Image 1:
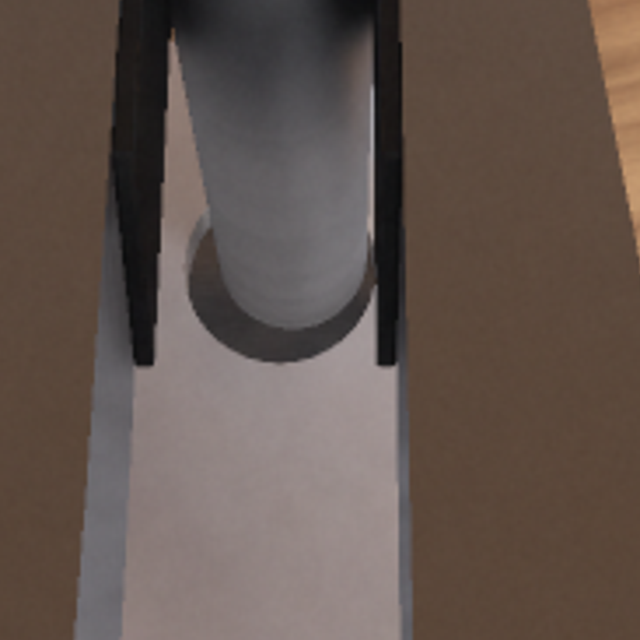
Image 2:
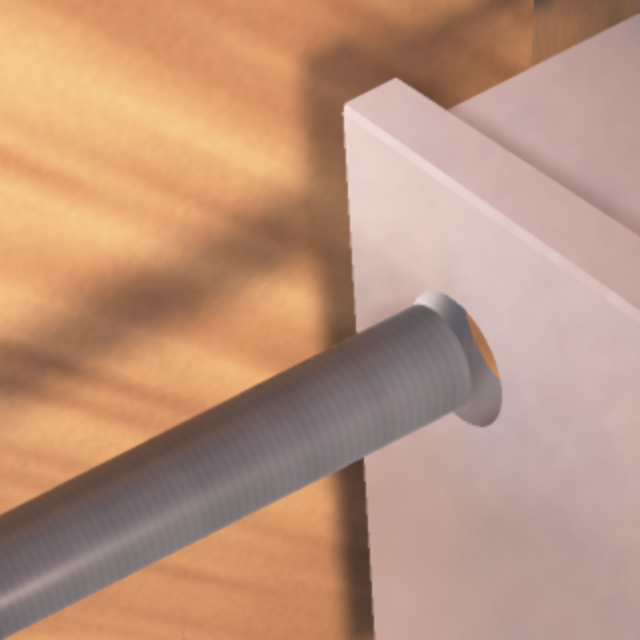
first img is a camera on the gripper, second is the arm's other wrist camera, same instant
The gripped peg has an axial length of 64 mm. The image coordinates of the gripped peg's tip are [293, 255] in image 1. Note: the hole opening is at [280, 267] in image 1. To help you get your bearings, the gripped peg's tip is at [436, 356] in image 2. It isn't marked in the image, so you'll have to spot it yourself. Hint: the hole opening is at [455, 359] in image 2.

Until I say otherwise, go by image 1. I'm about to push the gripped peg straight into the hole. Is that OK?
Yes. It's lined up and straight, so guide it straight in.
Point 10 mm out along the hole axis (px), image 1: [276, 225]
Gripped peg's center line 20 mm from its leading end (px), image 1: [285, 164]
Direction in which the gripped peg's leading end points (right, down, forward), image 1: [0.00, 0.32, 0.95]
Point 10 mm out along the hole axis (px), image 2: [334, 420]
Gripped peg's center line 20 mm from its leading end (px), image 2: [194, 479]
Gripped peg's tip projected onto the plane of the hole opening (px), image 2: [451, 349]
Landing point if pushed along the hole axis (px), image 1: [293, 260]
